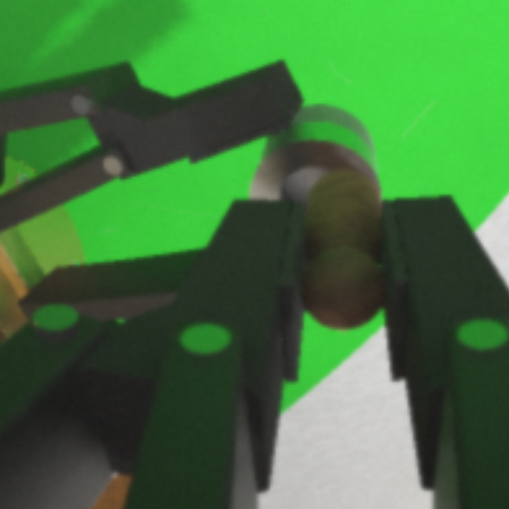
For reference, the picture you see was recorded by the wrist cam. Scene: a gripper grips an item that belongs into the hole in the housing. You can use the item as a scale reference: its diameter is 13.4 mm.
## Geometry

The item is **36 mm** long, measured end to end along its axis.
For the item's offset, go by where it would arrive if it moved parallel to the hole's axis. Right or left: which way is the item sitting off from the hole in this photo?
right

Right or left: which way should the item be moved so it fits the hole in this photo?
left

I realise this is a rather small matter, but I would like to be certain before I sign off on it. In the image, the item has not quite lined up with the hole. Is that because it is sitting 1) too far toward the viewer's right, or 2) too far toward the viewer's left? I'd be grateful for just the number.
1
